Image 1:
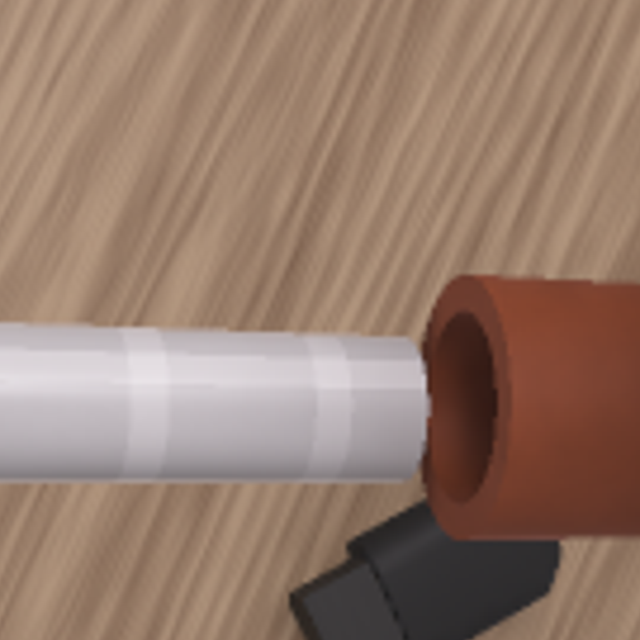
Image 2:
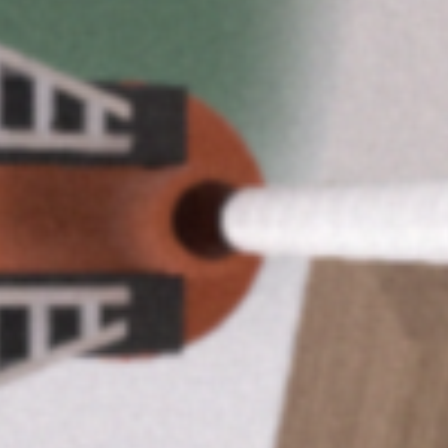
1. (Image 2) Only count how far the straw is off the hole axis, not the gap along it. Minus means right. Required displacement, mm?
4.9 mm

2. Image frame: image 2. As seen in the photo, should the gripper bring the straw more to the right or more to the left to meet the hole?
It should bring it more to the left.
